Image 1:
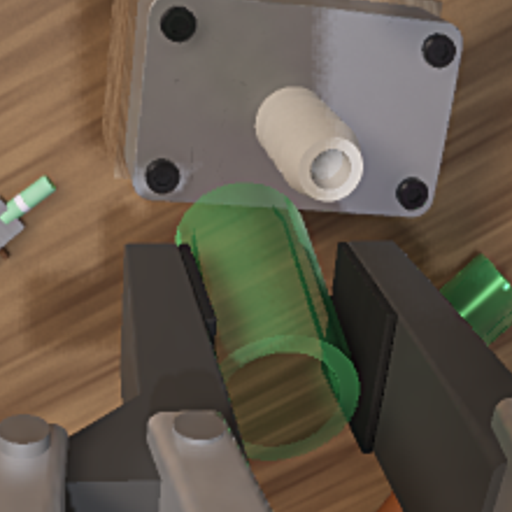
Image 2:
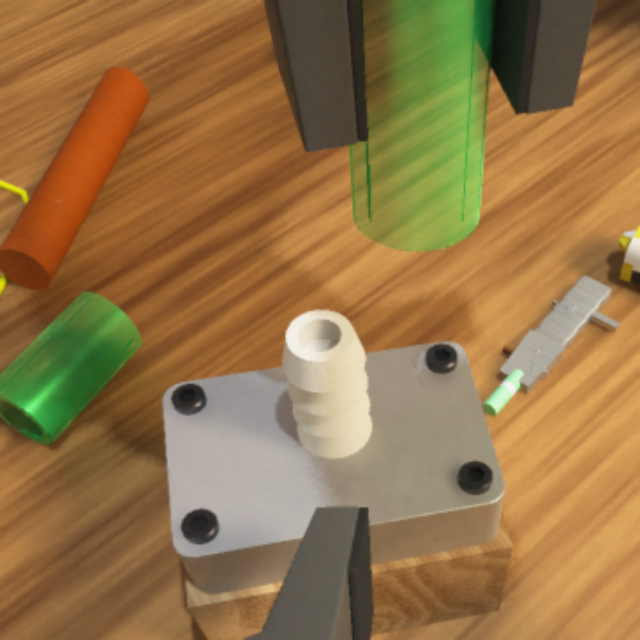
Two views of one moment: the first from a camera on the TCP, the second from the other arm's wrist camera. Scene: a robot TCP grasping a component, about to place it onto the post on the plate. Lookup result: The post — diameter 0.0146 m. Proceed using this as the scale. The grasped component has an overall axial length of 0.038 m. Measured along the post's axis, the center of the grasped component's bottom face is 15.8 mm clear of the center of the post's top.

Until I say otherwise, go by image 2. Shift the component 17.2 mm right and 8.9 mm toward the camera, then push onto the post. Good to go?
No. That move goes the wrong way. Tilt the component's rear end 8 degrees toward the camera, pivoting on its leading end. Move the component 17.2 mm left and 8.9 mm toward the camera. Then slide it straight on.
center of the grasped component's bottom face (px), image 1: (240, 239)
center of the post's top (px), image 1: (330, 169)
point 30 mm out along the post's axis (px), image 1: (389, 241)
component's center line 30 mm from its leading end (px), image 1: (270, 361)
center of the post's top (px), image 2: (319, 335)
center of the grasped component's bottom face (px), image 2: (416, 215)
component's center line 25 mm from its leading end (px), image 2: (417, 43)
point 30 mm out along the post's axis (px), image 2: (295, 181)
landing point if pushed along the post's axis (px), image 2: (416, 289)
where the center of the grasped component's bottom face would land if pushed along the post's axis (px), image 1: (221, 201)
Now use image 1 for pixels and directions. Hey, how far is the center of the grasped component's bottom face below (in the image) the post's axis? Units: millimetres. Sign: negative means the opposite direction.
+6.0
